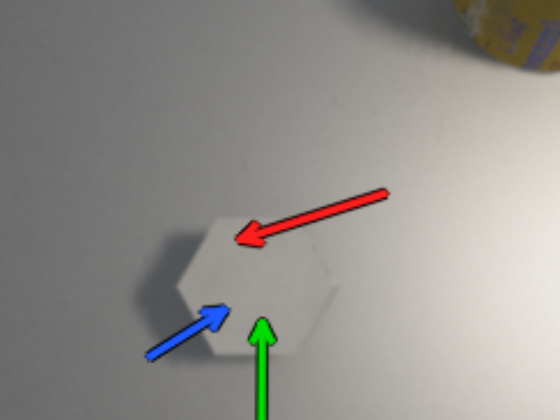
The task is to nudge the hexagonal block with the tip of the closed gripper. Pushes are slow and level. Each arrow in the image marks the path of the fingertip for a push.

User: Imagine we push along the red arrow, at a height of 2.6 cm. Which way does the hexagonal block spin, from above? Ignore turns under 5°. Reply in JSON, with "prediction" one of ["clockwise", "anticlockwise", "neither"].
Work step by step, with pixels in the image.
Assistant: The push goes from (384, 193) to (240, 239).
In the image, it goes mostly left.
The center of mass is at (263, 288).
The push's line passes above the center of mass.
Pushing left, above the center of mass, turns it counterclockwise.
Answer: {"prediction": "anticlockwise"}
